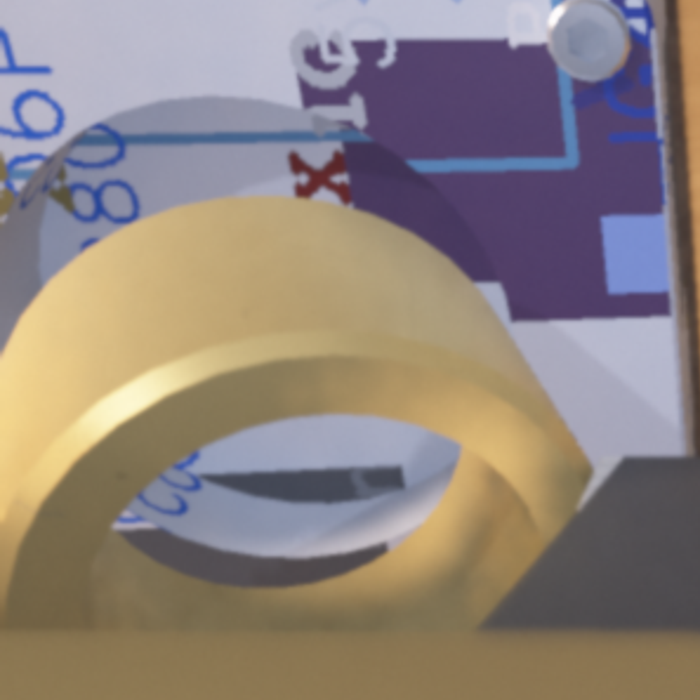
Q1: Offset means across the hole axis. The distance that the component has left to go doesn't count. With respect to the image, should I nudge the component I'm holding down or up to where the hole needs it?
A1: up

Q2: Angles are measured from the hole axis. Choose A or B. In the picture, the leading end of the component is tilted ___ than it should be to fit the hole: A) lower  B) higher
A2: B

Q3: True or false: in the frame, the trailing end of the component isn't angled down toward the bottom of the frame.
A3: False

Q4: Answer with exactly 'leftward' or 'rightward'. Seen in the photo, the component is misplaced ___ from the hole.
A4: rightward

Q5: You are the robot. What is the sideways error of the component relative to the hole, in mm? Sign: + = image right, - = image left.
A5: +5 mm

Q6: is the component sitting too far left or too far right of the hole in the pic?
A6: too far right

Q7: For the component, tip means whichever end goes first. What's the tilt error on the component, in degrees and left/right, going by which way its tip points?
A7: 19° left
